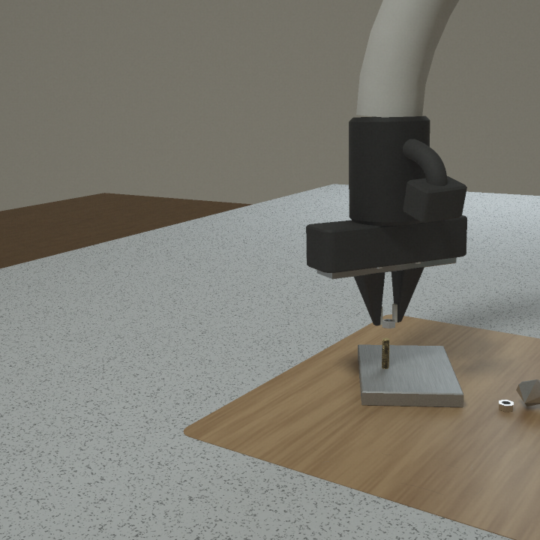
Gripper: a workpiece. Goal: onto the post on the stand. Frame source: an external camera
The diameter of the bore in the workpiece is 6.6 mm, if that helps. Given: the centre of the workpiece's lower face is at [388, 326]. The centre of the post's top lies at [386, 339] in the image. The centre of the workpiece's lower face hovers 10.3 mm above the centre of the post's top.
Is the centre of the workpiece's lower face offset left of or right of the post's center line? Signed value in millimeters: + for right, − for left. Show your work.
Lower end at [388, 326], post at [386, 339]
Gap along the axis ≈ 10.3 mm
Pushed straight on, it lands at [388, 339]
Its miss has a component of 2.2 px right
Scale that way ≈ 1.31 px/mm
Offset = 2.2 / 1.31 = 1.7 mm
Final answer: 1.7
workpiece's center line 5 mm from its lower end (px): [388, 320]
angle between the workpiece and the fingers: 1°
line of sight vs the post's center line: 71°
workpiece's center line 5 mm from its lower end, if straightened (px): [388, 320]
